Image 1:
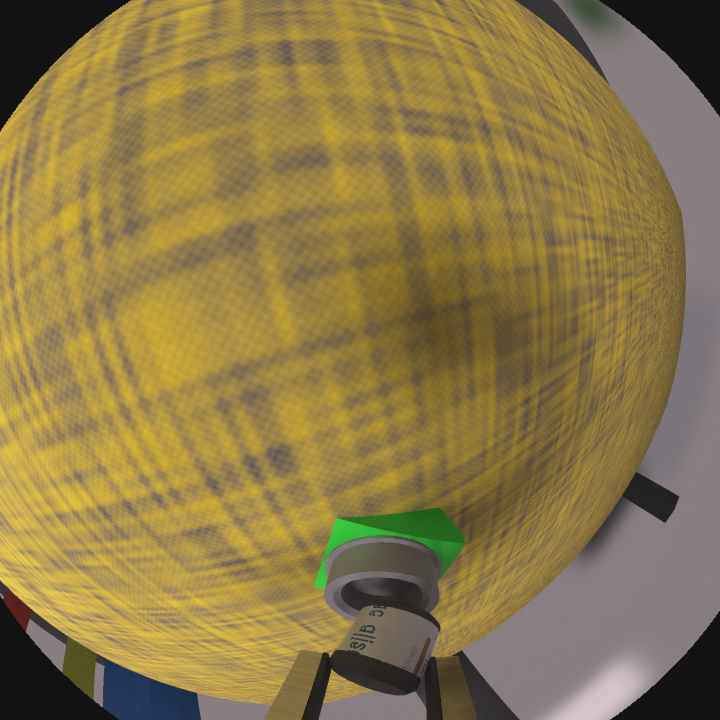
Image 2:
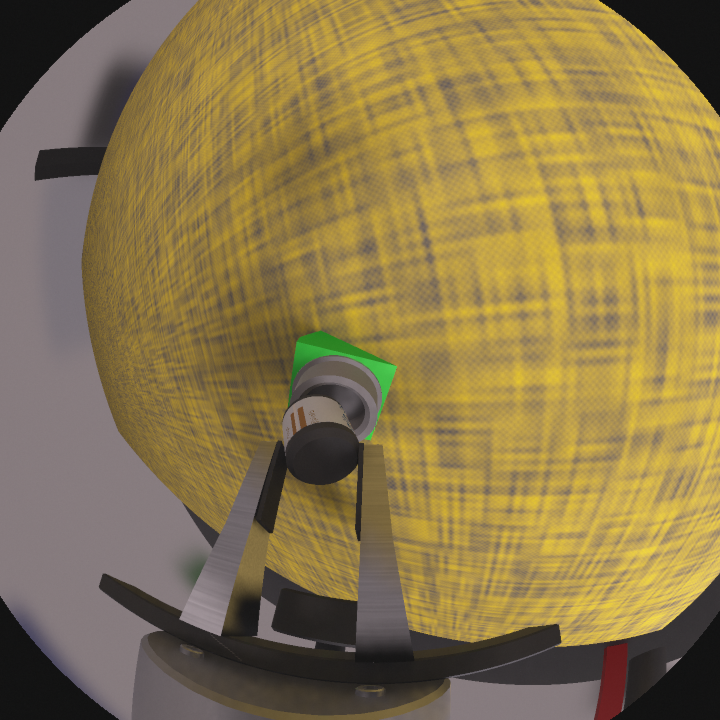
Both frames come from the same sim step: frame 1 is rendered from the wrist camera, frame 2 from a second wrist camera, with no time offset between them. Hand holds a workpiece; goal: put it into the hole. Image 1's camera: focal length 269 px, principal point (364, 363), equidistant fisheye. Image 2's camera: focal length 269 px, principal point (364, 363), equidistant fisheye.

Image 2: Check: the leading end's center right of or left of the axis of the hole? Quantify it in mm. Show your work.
Leading end at (313, 419), hole at (332, 414)
Gap along the axis ≈ 4.7 mm
Pushed straight in, it lands at (315, 412)
Its miss has a component of 16.9 px left
Scale that way ≈ 2.53 px/mm
Offset = 16.9 / 2.53 = 6.7 mm
Answer: 6.7 mm left

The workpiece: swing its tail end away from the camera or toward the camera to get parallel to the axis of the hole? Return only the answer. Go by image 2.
Away
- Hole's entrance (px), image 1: (381, 602)
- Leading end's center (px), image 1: (402, 616)
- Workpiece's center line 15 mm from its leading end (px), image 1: (383, 655)
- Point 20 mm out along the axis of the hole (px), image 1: (376, 657)
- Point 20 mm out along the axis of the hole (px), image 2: (325, 450)
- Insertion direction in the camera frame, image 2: [0.03, -0.44, 0.90]
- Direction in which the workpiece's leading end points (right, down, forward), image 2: [-0.30, -0.37, 0.88]
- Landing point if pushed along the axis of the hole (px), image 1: (402, 604)
